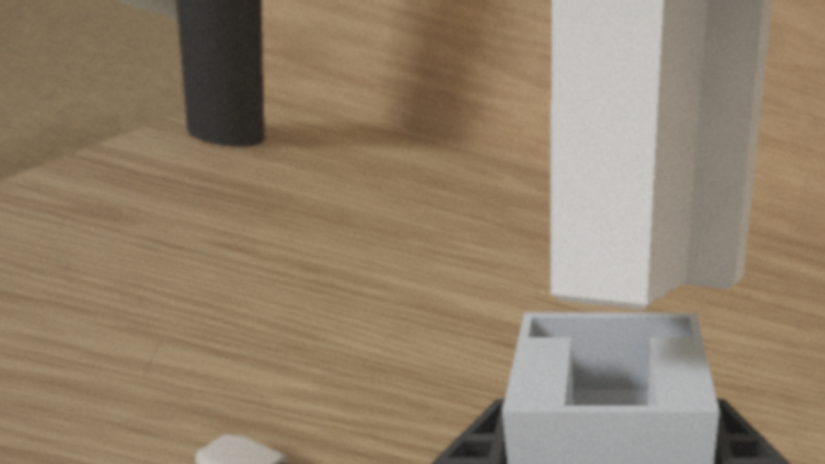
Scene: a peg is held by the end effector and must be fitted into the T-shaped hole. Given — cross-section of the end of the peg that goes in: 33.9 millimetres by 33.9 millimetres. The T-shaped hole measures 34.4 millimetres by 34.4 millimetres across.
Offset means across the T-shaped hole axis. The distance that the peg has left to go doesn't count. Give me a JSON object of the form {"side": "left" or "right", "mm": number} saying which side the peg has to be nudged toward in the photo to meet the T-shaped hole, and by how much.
{"side": "left", "mm": 3.8}
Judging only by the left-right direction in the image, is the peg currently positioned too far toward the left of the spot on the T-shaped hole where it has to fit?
No
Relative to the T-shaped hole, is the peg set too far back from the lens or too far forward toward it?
Too far forward toward the lens, 3.6 mm.
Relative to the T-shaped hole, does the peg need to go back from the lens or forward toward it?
Back from the lens, 3.6 mm.
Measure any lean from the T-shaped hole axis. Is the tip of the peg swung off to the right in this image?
No.
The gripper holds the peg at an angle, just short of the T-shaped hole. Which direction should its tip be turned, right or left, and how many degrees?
Right, 2 degrees
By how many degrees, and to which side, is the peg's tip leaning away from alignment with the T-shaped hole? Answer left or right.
2 degrees, left
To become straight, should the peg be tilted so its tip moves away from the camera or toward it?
It should be tilted so its tip moves away from the camera.
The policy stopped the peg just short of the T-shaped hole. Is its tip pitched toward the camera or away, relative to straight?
Its tip is pitched toward the camera.
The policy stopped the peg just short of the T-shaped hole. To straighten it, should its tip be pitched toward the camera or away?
Its tip should be pitched away from the camera.
